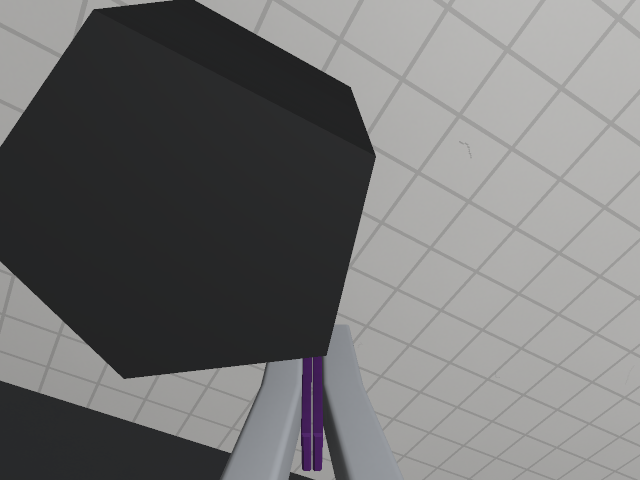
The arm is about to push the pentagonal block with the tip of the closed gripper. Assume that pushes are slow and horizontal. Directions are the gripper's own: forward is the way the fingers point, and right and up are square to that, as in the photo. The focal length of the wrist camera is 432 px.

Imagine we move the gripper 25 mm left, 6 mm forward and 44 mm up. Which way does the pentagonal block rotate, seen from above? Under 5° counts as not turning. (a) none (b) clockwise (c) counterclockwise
b

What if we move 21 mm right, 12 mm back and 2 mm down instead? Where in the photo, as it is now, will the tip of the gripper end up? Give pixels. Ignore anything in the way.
[400, 390]
